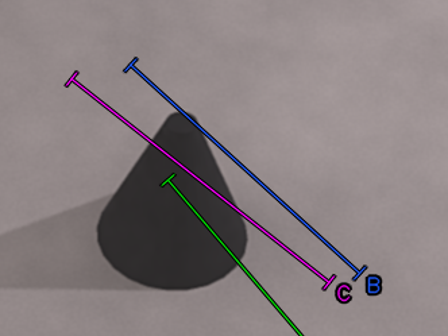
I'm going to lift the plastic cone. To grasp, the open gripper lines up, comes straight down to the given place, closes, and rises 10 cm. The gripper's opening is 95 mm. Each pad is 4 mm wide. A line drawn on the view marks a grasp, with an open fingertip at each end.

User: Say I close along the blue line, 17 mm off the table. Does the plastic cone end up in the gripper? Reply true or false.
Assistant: false
